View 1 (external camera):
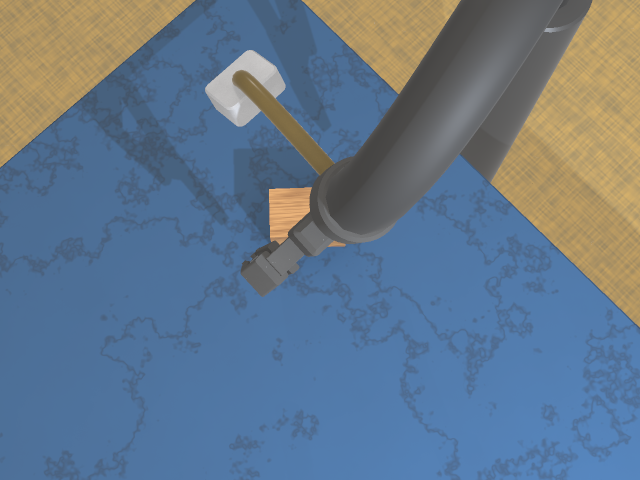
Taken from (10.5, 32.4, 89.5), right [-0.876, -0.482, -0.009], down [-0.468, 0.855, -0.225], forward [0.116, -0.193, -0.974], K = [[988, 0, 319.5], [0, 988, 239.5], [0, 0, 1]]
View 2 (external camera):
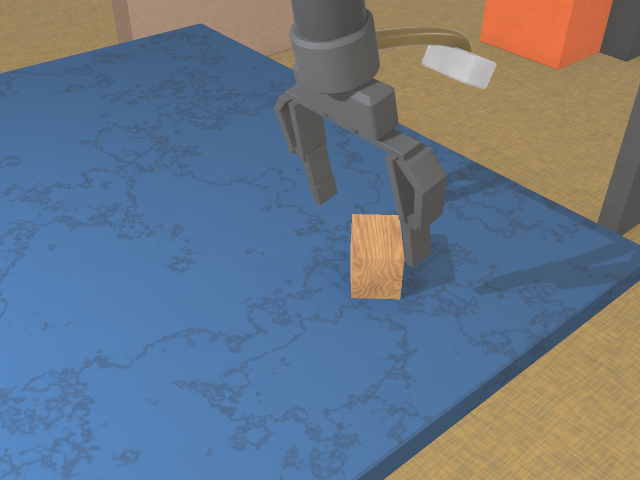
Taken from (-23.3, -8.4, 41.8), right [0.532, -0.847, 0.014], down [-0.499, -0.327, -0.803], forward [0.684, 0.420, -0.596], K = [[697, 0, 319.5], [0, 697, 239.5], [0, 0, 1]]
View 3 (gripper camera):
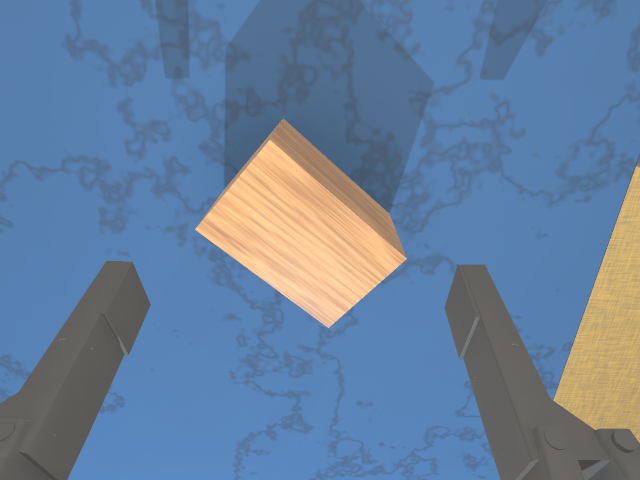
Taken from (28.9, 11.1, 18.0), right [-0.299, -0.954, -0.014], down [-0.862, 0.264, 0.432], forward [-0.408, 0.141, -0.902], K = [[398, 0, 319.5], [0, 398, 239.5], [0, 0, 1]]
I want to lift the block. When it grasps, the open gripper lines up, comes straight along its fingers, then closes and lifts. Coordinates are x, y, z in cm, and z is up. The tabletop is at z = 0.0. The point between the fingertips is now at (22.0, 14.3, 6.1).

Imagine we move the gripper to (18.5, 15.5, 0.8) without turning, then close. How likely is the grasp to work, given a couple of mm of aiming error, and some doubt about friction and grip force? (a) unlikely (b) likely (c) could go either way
a

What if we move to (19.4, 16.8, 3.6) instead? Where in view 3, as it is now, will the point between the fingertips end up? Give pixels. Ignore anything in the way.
(265, 319)

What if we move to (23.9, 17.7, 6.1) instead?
(184, 264)

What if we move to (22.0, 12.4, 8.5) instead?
(351, 314)

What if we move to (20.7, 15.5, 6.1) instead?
(276, 321)

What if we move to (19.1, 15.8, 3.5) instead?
(288, 315)

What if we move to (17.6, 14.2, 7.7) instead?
(334, 409)

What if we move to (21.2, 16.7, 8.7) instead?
(226, 372)
